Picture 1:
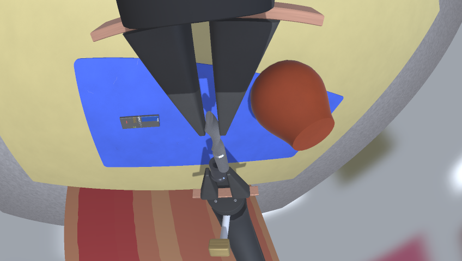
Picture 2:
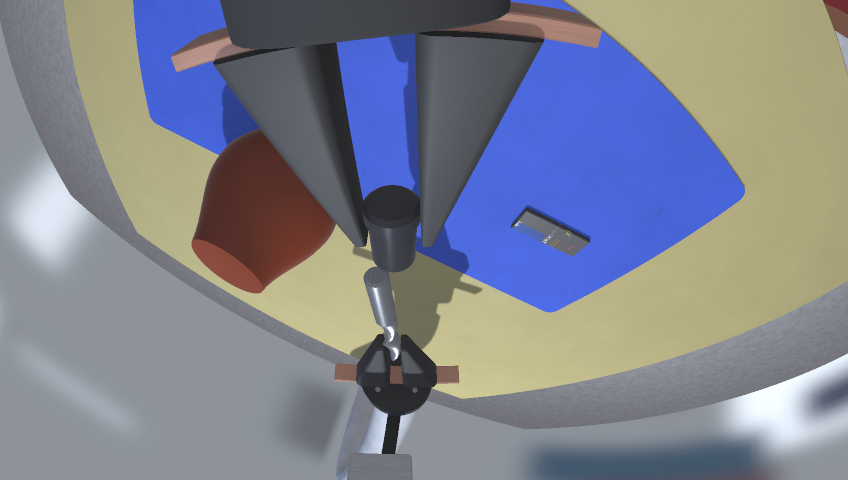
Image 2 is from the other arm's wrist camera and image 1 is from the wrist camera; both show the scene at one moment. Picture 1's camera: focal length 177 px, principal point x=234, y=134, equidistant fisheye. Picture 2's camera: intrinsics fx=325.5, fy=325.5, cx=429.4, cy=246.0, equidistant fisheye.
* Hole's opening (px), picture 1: x=217, y=163
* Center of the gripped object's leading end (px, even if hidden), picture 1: x=223, y=168
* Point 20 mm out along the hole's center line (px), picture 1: x=215, y=155
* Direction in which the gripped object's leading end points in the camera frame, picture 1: [0.06, 0.54, 0.84]
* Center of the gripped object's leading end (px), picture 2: x=376, y=275
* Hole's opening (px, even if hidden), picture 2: x=393, y=253
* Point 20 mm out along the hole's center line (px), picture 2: x=395, y=275
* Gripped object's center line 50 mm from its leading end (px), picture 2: x=387, y=324
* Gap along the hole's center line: 0.0050 m
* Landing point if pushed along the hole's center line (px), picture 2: x=375, y=269
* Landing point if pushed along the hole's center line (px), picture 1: x=224, y=169

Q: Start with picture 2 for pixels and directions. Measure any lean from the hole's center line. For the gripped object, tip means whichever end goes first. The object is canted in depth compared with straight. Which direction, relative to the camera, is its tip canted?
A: Away from the camera

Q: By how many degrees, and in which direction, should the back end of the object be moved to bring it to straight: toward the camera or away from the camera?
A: 5°, away from the camera

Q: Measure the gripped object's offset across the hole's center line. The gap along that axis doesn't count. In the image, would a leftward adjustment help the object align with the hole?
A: No

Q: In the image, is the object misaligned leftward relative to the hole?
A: Yes

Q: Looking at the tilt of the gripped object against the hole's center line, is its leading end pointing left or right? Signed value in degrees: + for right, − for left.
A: -3

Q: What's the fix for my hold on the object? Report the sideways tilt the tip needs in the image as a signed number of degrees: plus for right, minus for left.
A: 3°

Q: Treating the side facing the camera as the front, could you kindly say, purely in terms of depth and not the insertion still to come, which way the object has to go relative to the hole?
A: Toward the back

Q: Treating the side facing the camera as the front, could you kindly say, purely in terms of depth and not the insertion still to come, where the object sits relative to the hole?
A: In front of it

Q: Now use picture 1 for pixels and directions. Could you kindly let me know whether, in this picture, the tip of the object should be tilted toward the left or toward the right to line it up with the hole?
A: The tip should be tilted toward the left.

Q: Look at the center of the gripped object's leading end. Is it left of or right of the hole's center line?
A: Right

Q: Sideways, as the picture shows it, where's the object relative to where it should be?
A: Too far right
